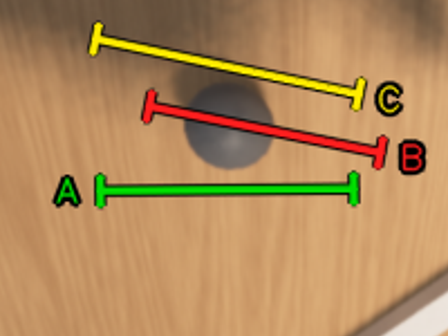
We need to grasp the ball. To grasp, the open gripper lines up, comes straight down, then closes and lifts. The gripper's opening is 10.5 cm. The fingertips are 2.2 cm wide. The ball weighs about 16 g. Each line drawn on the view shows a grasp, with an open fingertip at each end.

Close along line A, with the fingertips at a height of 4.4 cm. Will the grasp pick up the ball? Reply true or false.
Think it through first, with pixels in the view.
Open fingertips: (100, 191) and (353, 188)
Way in: clear.
Between the pads: nothing. They close 0.8 cm short of it.
Answer: false
